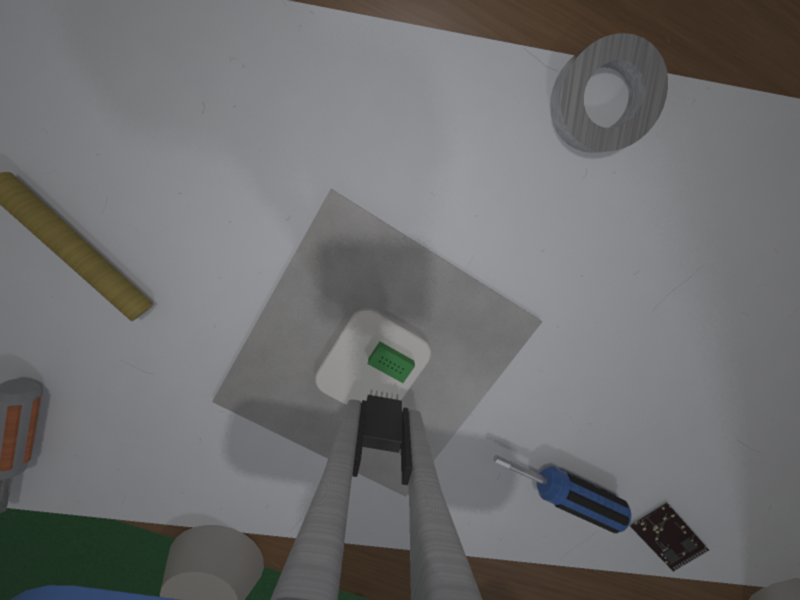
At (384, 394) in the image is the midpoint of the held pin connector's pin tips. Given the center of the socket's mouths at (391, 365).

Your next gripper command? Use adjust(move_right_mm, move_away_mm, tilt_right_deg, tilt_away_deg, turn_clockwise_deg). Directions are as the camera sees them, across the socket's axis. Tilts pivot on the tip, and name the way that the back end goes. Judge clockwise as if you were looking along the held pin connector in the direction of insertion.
adjust(3.4, -5.7, 1, -5, 20)
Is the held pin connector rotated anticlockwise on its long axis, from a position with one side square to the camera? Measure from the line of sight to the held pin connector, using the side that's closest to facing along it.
No
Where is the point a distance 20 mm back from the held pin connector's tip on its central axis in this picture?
(382, 422)
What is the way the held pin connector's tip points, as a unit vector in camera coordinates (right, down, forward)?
[0.00, -0.38, 0.92]
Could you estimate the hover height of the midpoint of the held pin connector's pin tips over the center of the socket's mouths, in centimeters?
1.9
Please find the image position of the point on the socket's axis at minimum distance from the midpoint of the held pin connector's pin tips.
(391, 384)
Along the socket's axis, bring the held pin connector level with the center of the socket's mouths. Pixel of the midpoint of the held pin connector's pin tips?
(384, 374)
